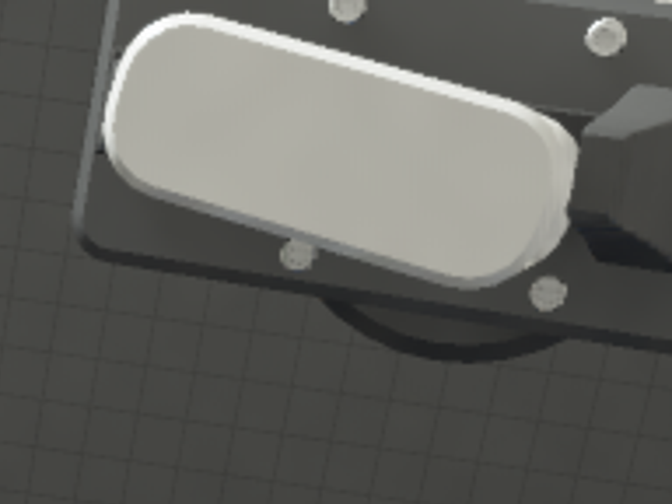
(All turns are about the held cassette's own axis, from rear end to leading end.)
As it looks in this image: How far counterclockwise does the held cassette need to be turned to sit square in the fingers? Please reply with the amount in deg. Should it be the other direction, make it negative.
8
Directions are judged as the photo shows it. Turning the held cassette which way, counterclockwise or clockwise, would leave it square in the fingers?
counterclockwise
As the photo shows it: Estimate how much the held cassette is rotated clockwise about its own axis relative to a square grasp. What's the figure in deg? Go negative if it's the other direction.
8
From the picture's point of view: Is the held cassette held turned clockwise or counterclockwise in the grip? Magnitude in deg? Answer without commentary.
clockwise, 8 degrees
